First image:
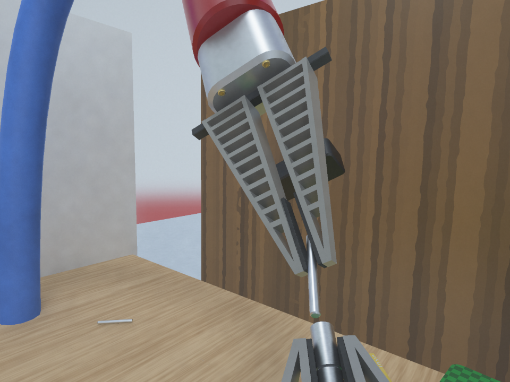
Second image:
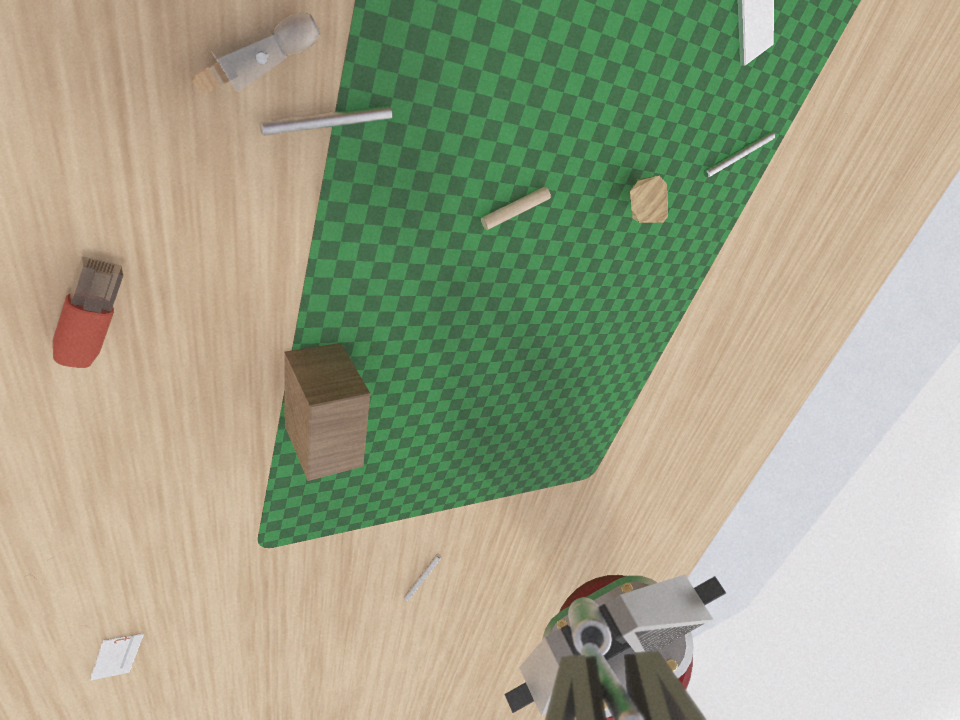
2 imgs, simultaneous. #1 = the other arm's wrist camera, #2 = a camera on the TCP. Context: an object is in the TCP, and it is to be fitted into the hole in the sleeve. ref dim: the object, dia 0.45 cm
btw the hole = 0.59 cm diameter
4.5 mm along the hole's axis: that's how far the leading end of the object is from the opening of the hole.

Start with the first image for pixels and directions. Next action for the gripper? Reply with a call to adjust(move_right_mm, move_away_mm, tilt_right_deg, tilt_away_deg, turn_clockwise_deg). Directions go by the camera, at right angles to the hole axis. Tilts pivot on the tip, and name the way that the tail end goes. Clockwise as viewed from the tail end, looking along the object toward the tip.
adjust(1.8, 1.3, -4, -1, 0)
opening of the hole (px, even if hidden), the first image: (321, 327)
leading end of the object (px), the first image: (315, 315)
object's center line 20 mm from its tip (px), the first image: (312, 276)
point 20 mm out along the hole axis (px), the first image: (314, 285)
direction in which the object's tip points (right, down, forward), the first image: [-0.09, 0.60, -0.80]
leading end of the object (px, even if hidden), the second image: (590, 652)
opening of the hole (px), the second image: (592, 638)
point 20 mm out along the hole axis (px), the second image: (601, 666)
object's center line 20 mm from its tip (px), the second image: (604, 677)
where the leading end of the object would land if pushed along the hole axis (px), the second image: (588, 646)
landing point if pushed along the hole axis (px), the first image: (316, 325)
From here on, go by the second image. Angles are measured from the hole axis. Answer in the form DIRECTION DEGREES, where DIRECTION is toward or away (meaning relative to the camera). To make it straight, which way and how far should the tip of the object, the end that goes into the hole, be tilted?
toward 2
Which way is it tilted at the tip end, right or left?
left
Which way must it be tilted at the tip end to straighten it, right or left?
right
